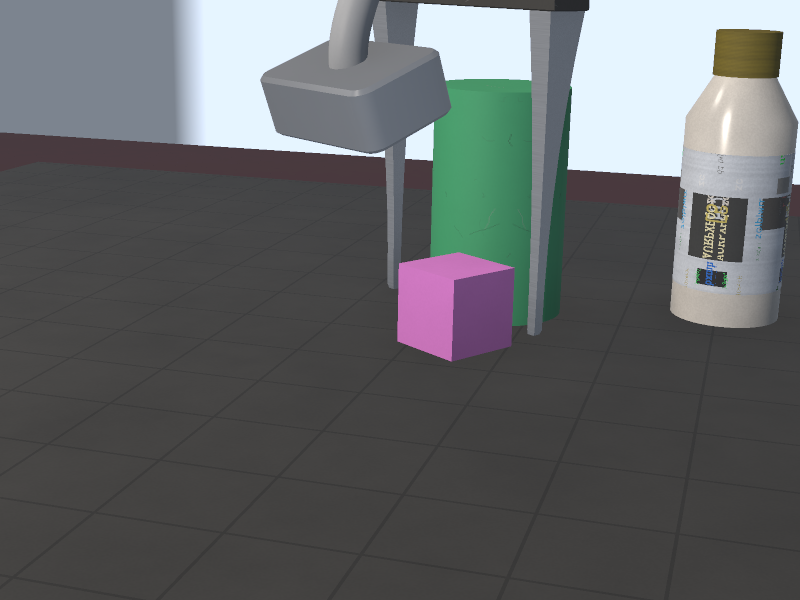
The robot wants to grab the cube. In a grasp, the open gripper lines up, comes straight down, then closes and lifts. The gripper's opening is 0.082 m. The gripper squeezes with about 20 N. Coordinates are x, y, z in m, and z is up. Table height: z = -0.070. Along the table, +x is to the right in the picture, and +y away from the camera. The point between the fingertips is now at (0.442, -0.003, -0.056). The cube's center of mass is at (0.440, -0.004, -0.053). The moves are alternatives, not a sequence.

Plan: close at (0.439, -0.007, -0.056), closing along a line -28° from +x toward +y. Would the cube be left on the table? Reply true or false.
false

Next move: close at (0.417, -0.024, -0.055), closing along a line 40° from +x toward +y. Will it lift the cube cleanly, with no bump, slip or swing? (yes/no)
no

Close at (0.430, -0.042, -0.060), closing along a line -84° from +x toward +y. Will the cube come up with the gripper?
No.

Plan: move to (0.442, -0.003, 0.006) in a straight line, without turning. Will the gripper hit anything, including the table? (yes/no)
no

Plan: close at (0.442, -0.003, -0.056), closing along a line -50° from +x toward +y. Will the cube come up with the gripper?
Yes

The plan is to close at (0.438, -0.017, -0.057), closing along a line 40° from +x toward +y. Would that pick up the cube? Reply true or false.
true

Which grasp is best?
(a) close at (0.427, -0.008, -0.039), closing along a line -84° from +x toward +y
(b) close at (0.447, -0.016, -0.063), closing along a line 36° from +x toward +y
(b)

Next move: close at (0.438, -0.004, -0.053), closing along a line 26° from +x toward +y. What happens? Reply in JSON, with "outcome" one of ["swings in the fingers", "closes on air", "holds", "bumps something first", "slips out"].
{"outcome": "holds"}
